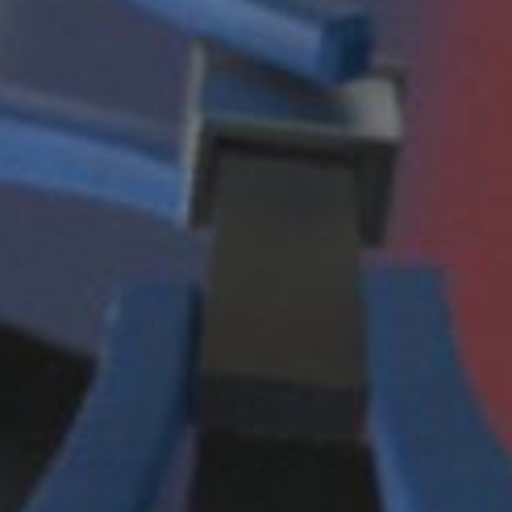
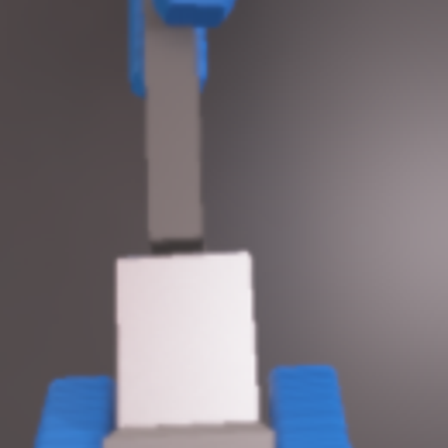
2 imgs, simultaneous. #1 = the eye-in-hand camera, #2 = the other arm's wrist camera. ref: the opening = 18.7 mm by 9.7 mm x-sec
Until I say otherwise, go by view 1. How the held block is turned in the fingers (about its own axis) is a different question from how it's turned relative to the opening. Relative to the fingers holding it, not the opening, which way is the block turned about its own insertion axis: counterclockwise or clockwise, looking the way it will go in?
Clockwise

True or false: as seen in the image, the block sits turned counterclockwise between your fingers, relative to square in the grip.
False

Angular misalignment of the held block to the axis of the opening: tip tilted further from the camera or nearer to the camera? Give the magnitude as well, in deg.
0.0°
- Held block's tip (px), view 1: (283, 184)
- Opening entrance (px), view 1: (290, 183)
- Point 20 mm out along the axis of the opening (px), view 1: (289, 262)
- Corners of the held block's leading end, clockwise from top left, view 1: (220, 152), (353, 168), (345, 216), (214, 200)
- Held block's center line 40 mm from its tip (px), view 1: (281, 366)
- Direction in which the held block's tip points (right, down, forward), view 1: [-0.03, -0.28, 0.96]
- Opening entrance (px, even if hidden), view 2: (188, 285)
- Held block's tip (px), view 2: (179, 261)
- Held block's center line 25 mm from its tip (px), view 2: (173, 68)
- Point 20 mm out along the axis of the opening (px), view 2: (182, 127)
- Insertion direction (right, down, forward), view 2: [0.05, 0.92, -0.39]
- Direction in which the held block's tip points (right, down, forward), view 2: [0.05, 0.92, -0.40]
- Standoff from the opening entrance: 2.6 mm
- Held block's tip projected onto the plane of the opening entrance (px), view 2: (180, 283)
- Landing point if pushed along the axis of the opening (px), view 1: (284, 175)
